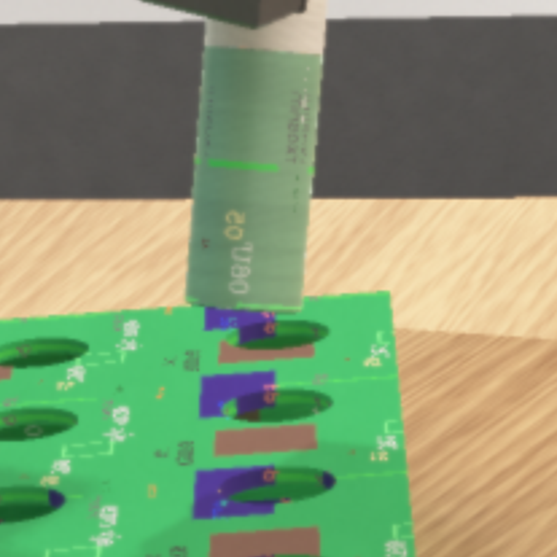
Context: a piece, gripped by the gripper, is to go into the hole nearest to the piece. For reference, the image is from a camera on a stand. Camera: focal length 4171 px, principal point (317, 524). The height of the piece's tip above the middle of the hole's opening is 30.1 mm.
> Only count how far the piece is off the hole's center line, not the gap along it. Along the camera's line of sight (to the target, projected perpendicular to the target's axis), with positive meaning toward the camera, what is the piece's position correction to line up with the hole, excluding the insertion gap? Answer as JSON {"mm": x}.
{"mm": -2.9}

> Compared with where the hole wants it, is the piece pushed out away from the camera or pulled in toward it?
Pulled in

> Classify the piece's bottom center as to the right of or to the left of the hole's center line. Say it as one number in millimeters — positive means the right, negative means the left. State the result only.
-3.2

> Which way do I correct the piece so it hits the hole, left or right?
right

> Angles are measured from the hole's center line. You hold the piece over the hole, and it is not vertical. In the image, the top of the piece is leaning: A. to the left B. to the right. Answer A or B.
B

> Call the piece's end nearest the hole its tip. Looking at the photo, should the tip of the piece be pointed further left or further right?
It should be pointed further right.

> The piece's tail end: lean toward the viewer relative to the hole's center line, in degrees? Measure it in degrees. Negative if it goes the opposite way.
-13
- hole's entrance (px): (277, 485)
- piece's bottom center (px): (242, 308)
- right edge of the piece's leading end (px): (301, 313)
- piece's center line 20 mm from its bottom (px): (253, 179)
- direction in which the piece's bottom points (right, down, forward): [-0.08, 0.99, 0.10]
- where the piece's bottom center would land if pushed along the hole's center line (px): (257, 492)
